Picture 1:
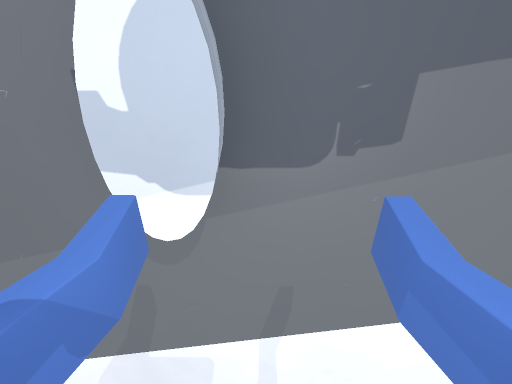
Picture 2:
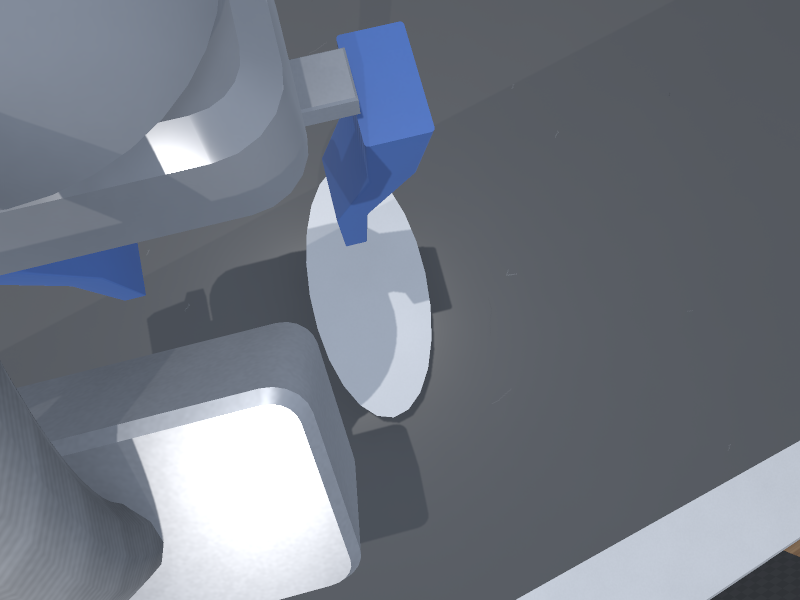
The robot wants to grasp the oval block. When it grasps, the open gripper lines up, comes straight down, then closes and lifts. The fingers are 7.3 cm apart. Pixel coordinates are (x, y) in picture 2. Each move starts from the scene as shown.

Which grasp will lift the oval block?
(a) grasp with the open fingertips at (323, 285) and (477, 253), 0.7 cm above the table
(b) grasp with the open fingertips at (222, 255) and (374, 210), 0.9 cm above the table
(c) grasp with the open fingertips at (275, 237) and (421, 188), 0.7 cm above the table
(c)

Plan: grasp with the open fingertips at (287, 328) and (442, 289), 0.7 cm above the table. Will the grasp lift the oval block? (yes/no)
yes

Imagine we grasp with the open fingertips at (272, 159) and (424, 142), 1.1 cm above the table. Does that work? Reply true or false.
false
